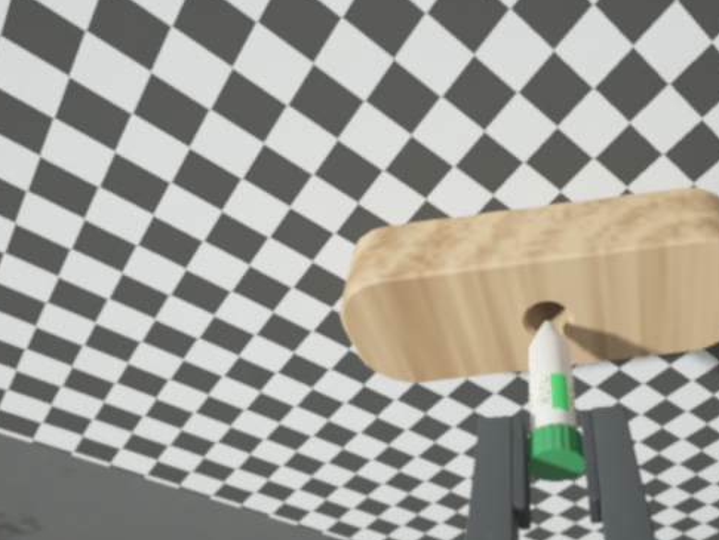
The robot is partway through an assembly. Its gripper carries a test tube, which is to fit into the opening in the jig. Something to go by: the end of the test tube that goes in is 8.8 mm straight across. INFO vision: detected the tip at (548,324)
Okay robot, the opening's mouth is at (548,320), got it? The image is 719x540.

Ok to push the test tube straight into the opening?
Yes. It's lined up and straight, so slide it straight in.
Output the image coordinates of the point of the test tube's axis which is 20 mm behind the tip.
(552,393)
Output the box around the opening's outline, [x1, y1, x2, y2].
[526, 304, 569, 335]
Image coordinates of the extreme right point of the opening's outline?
(569,319)
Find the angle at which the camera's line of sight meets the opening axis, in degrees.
43.4
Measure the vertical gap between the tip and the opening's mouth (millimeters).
1.5
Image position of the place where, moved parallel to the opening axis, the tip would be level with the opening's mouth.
(547,320)
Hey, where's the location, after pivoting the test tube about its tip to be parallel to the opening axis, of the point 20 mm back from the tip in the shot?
(552,393)
